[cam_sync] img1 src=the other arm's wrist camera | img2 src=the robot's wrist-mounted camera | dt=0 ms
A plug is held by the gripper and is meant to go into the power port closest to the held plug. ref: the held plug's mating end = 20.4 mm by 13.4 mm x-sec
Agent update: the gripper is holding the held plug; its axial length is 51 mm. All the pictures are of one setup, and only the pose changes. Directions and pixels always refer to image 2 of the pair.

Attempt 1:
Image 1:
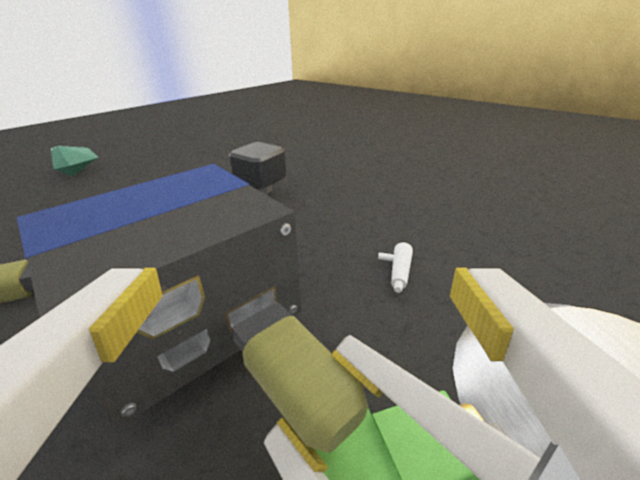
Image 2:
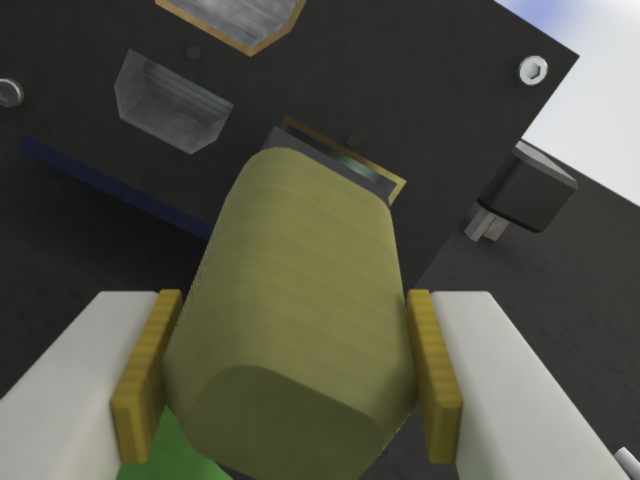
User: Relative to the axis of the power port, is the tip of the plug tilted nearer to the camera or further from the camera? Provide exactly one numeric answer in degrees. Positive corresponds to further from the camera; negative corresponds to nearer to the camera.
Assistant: -3.4
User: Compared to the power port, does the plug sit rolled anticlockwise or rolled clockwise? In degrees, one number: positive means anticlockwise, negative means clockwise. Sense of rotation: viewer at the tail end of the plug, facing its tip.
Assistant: -1.3
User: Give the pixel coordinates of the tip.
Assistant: (310, 191)
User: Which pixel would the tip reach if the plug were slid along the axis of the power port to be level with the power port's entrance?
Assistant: (311, 177)
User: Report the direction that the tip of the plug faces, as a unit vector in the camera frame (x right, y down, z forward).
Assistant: [0.03, -0.48, 0.87]

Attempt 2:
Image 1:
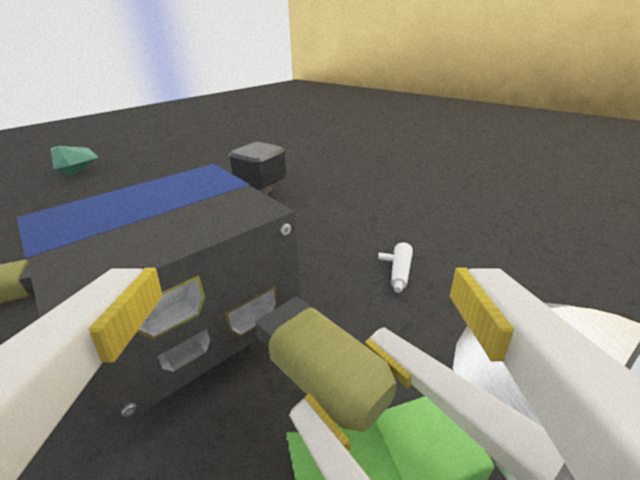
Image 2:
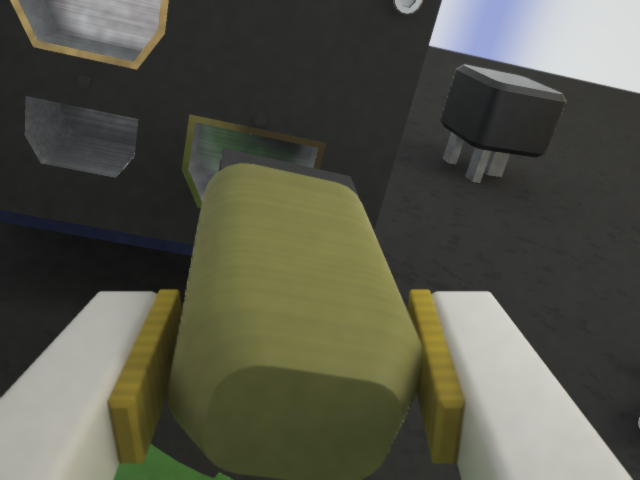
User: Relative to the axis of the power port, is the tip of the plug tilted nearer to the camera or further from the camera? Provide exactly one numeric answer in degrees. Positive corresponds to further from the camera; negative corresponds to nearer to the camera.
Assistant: 0.0
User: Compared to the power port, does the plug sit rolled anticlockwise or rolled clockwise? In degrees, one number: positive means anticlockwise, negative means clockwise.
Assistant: -2.2
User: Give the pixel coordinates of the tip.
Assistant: (278, 200)
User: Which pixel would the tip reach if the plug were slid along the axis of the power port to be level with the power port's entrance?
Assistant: (278, 179)
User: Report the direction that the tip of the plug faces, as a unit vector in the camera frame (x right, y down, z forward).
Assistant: [-0.10, -0.44, 0.89]

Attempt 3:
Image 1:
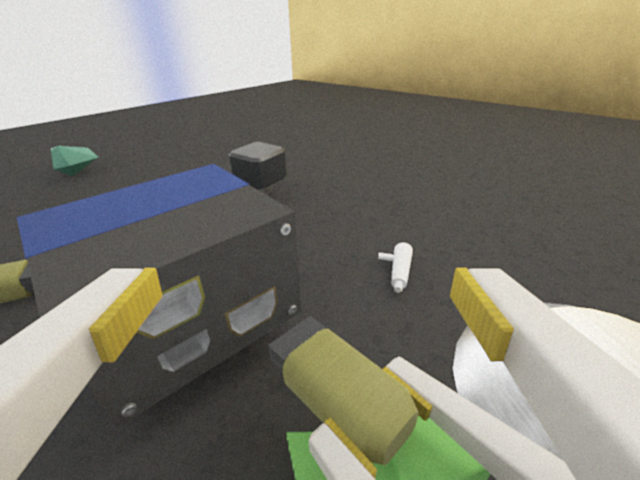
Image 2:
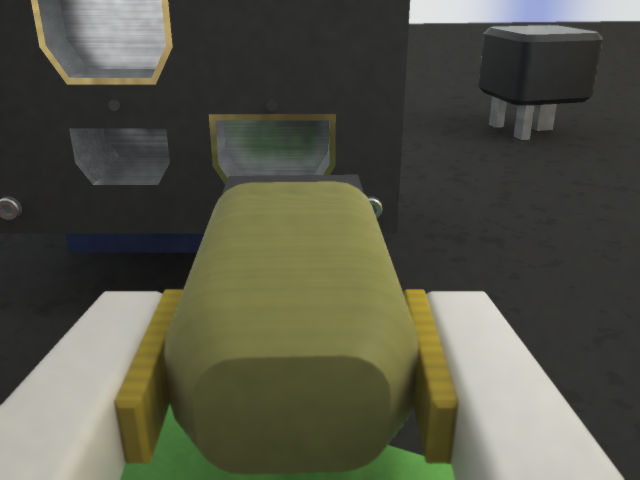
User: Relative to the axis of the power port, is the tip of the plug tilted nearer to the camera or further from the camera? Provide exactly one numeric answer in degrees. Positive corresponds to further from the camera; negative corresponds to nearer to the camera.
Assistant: 2.9
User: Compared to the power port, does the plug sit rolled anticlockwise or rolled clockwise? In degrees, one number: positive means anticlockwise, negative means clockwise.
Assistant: 0.0
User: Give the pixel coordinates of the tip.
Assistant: (294, 214)
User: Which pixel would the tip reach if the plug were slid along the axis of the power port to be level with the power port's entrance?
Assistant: (298, 176)
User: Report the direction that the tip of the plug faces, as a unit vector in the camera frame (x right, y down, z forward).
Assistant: [-0.04, -0.38, 0.93]

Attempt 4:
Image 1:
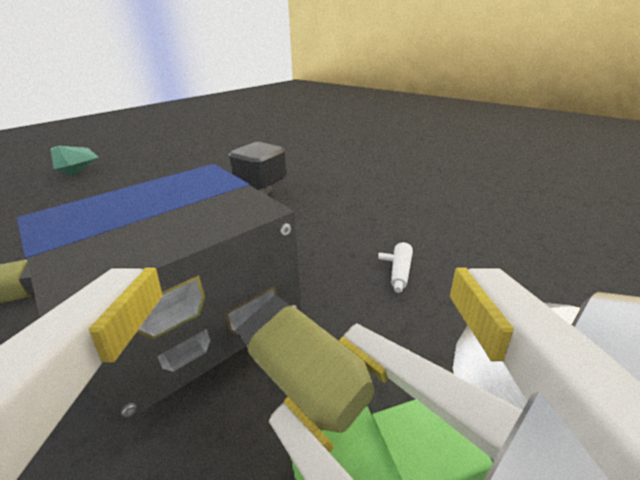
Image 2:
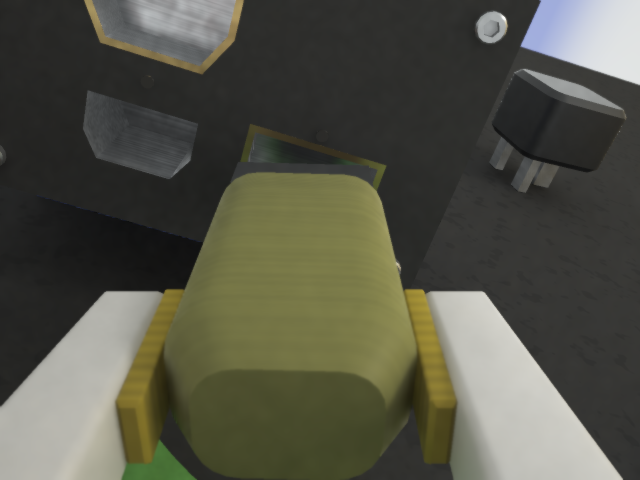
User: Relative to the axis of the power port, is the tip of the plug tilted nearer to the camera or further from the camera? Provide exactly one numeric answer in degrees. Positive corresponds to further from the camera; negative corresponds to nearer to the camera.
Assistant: 3.2
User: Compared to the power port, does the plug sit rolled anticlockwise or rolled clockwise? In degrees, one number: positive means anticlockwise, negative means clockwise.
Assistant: 15.5
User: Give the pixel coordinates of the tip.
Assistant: (302, 202)
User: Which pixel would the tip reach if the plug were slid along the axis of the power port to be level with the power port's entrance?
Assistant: (304, 188)
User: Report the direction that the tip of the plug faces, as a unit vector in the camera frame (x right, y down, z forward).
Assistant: [0.00, -0.43, 0.90]

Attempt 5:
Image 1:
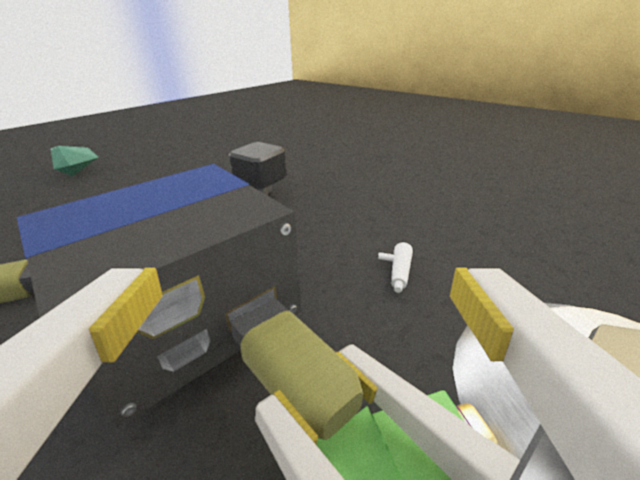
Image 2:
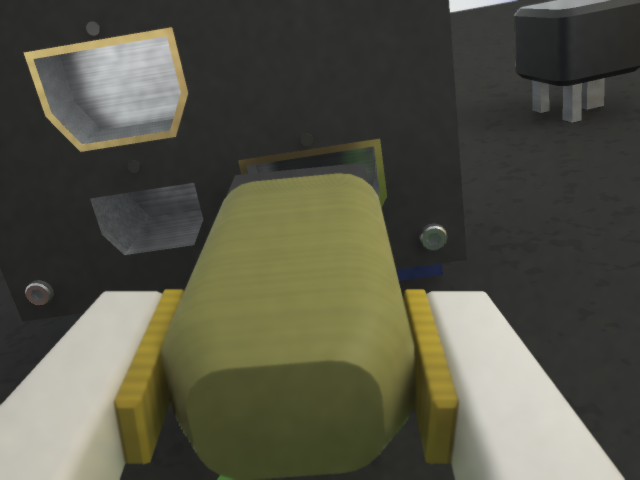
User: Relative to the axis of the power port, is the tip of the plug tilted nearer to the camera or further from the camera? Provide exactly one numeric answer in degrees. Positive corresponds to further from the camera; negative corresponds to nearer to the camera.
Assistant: 0.0
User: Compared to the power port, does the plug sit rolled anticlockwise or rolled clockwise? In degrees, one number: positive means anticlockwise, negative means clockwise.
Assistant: -3.3
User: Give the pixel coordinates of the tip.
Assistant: (304, 208)
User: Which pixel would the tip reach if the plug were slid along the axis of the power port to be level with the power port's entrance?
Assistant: (305, 200)
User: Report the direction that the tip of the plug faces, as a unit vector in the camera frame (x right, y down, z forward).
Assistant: [0.01, -0.41, 0.91]
